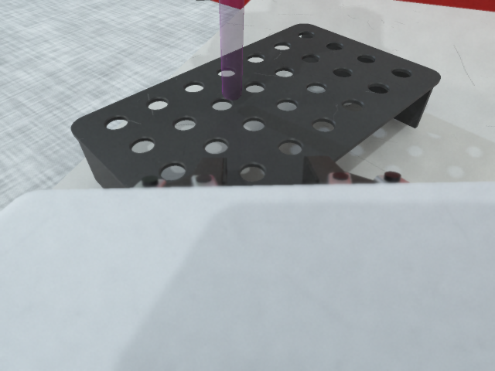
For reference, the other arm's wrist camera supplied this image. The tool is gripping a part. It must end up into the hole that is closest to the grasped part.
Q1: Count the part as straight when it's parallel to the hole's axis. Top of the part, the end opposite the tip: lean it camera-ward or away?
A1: Away
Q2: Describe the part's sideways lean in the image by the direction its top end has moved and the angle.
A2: Right, 2°
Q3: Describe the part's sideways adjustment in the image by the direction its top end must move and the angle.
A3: Left, 2°
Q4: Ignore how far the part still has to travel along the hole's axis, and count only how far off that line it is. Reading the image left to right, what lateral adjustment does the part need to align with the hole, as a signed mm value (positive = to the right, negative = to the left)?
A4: -5.2 mm
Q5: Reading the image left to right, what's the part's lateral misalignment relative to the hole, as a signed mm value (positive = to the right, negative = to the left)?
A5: +5.2 mm
